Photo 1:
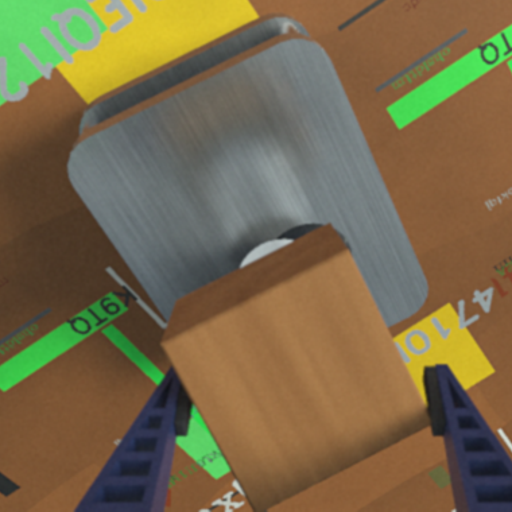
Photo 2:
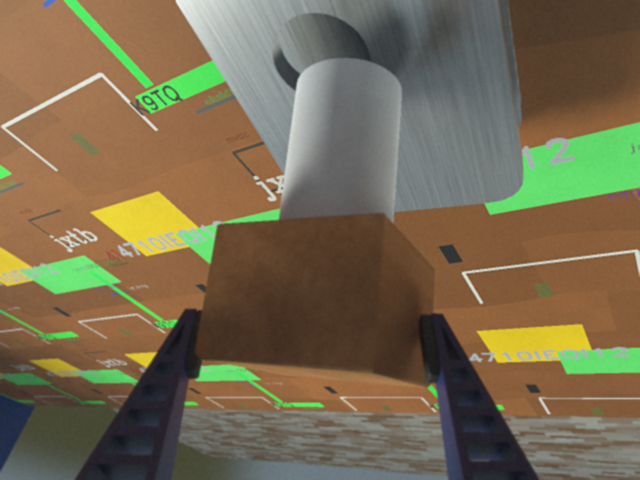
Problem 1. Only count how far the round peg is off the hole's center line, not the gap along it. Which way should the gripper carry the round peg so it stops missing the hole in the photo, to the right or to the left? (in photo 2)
It should carry it to the left.

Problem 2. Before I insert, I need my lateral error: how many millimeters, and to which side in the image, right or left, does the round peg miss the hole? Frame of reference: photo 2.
9.3 mm, right

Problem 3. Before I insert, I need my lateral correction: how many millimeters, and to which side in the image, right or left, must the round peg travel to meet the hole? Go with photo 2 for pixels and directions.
9.3 mm, left

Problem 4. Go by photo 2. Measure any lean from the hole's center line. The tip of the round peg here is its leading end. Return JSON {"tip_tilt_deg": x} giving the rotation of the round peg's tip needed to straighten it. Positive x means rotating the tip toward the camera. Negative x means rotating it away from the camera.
{"tip_tilt_deg": -16.5}

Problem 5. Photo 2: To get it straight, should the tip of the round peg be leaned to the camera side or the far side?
Lean it 16.5° to the far side.

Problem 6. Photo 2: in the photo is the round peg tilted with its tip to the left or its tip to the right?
left
